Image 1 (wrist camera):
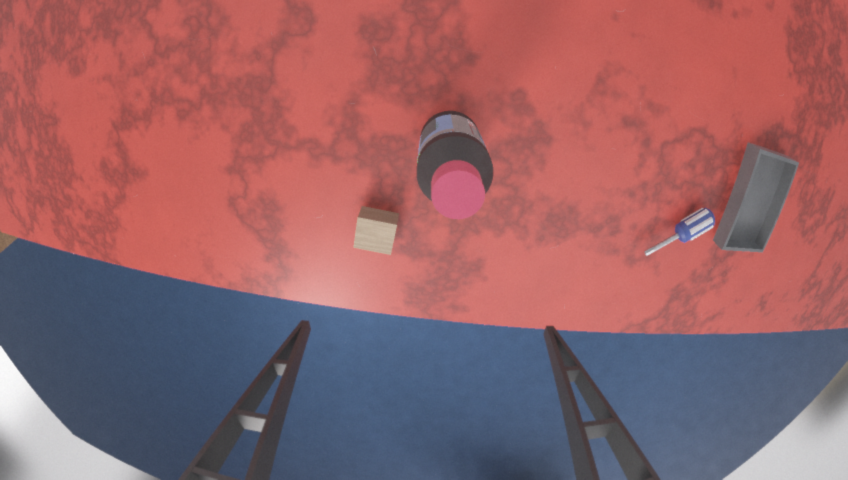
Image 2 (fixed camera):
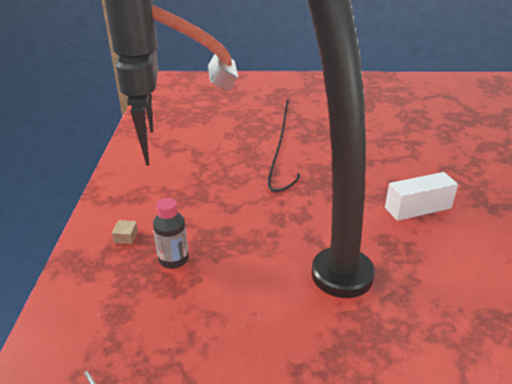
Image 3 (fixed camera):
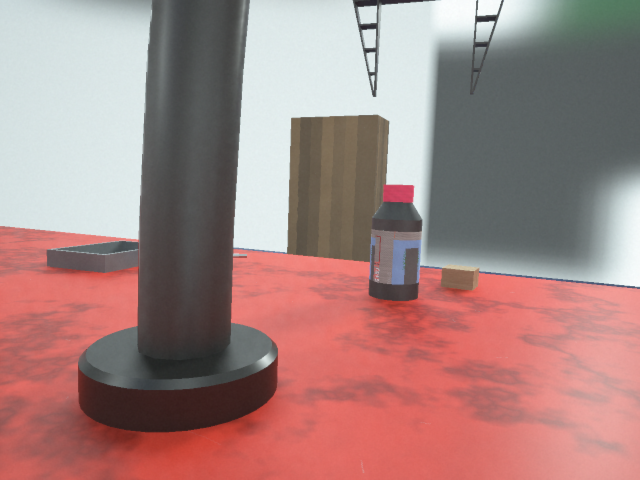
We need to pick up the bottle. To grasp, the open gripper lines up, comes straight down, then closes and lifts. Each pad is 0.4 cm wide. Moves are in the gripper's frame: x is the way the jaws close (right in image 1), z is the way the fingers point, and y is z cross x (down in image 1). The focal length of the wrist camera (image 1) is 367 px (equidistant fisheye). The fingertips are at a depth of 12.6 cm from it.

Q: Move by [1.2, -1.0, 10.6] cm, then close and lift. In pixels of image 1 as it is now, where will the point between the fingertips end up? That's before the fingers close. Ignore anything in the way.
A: [450, 183]

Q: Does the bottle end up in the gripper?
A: Yes
